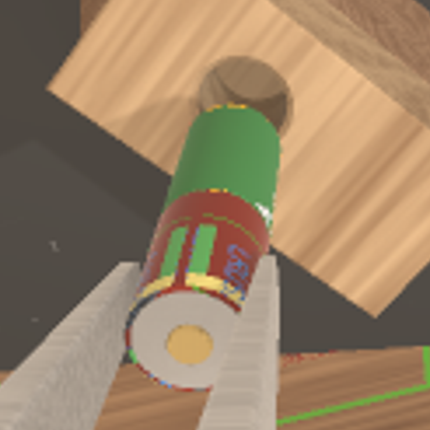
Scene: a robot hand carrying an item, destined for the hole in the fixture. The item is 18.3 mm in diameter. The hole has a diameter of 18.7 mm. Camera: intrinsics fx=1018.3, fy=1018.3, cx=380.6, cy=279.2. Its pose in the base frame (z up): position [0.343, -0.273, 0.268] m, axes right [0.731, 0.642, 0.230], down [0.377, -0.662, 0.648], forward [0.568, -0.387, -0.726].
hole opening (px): [241, 106]
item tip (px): [233, 147]
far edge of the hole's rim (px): [230, 145]
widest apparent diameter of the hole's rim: 92 px
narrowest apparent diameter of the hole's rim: 84 px
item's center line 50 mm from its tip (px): [203, 284]
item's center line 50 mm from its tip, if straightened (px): [195, 279]
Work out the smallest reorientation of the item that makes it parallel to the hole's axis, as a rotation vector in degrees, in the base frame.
[0, -2, 0]
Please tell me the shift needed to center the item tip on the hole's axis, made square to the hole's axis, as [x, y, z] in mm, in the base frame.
[-1.4, 1.7, -0.4]
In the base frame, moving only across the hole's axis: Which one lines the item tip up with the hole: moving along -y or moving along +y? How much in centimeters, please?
+y, 0.2 cm
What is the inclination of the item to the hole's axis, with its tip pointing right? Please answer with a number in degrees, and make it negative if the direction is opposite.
-1
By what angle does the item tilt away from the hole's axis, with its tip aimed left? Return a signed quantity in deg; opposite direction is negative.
+1
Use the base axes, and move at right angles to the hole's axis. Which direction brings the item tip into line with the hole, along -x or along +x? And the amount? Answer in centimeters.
-x, 0.1 cm
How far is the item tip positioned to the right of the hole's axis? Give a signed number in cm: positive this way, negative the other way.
+0.1
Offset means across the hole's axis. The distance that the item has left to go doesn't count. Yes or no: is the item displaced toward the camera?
No
